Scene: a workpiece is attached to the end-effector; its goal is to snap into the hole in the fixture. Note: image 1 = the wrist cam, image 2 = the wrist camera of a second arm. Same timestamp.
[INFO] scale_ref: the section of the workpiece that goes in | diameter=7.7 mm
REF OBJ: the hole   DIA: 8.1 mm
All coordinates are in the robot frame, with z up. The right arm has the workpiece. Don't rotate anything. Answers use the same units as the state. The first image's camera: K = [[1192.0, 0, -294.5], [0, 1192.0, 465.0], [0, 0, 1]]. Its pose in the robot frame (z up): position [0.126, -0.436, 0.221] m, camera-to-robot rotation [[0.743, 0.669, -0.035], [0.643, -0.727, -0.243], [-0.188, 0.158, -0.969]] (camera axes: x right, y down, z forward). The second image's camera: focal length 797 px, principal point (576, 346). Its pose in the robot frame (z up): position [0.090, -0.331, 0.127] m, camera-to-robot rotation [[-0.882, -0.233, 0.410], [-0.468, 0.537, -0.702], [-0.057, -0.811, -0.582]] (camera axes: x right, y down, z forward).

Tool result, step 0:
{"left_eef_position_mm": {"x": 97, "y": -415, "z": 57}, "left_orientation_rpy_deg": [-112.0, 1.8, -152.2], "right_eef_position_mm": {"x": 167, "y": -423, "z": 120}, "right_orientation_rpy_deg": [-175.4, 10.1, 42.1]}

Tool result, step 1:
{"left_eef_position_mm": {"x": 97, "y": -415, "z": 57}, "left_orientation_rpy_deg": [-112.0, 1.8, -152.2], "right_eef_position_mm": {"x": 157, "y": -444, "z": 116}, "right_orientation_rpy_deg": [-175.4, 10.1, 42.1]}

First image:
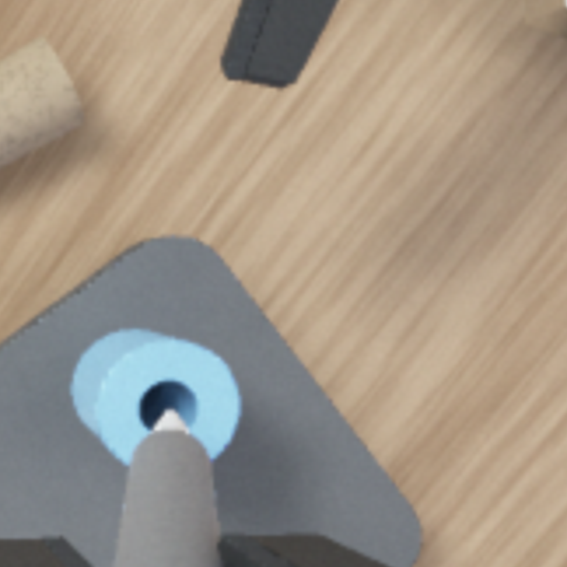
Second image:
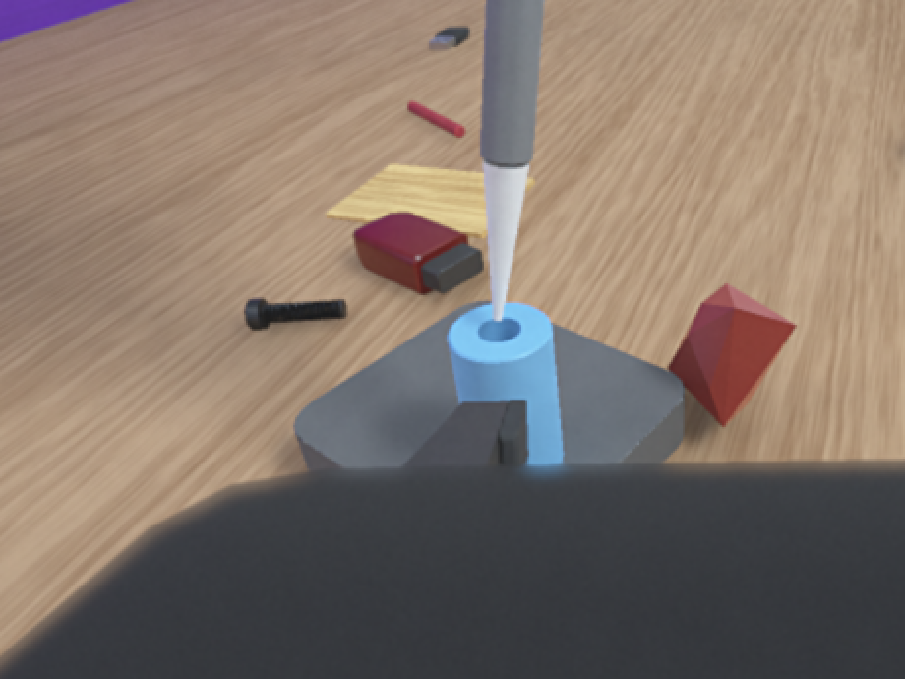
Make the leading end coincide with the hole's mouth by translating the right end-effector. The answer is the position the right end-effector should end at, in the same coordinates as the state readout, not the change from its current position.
{"x": 156, "y": -443, "z": 114}
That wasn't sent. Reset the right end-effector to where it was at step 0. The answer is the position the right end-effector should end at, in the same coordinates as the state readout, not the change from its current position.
{"x": 167, "y": -423, "z": 120}
